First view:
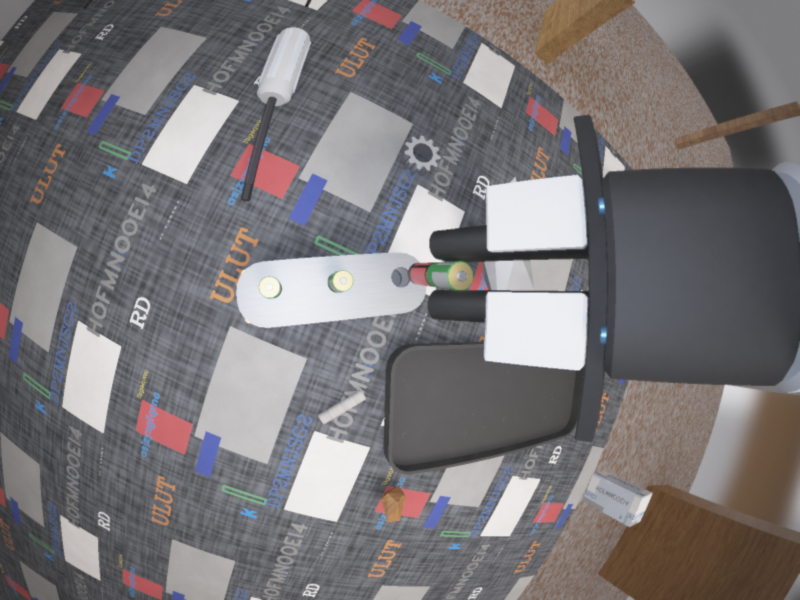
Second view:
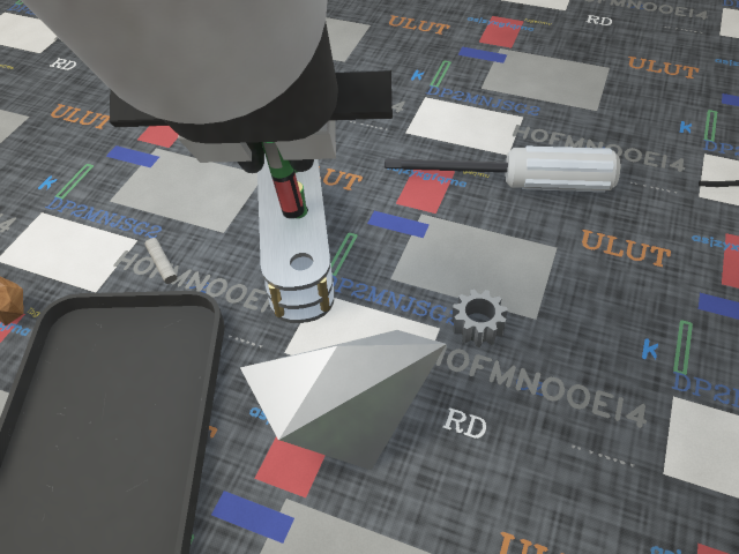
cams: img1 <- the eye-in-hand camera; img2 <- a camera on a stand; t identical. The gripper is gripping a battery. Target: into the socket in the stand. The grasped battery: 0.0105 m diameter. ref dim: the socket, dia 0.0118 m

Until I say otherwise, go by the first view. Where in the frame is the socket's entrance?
x=401, y=277
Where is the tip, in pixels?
x=417, y=273
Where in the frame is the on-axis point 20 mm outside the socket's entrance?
x=414, y=275
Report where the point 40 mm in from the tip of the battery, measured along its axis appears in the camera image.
x=455, y=275
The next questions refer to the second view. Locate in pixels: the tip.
x=293, y=211
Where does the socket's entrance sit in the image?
x=301, y=261
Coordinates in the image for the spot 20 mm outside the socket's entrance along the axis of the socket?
x=296, y=234
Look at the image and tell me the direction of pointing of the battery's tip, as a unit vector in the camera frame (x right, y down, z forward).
[0.12, 0.66, 0.74]
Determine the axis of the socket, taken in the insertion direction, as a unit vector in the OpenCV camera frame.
[0.03, 0.64, 0.77]
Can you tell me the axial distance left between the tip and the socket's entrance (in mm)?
32.2 mm
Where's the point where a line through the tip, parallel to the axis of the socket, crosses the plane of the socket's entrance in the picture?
x=301, y=257
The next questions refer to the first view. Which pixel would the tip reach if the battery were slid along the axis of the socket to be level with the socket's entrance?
x=396, y=277
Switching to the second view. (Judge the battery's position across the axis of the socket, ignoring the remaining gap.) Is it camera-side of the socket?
No.
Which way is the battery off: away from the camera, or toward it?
away
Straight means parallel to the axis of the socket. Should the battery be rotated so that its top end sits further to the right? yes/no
yes
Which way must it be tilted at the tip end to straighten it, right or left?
left
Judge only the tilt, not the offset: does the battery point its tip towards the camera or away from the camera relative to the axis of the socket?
towards
